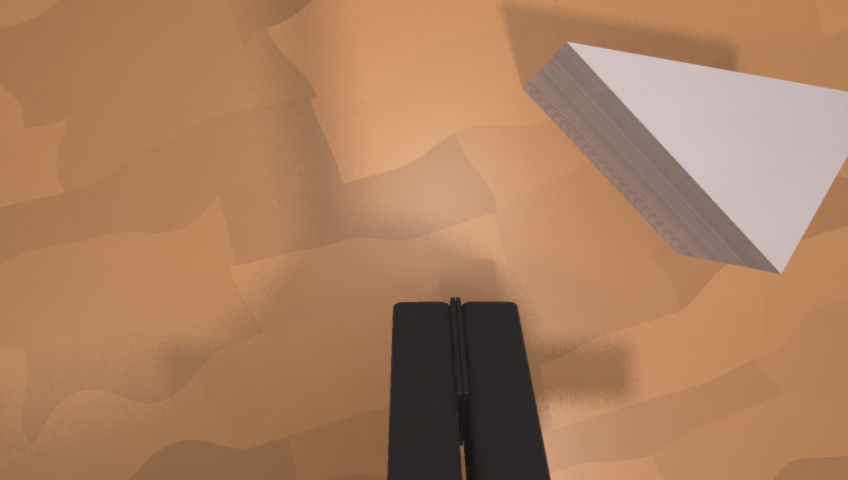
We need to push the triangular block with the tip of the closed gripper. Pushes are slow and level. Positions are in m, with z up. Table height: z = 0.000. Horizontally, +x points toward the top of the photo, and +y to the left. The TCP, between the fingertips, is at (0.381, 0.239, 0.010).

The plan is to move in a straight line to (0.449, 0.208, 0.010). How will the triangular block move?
It slides, and turns clockwise by about 45° (seen from above).

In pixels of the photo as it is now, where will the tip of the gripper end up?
(583, 38)

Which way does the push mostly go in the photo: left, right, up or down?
up

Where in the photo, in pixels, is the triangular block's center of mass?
(689, 149)
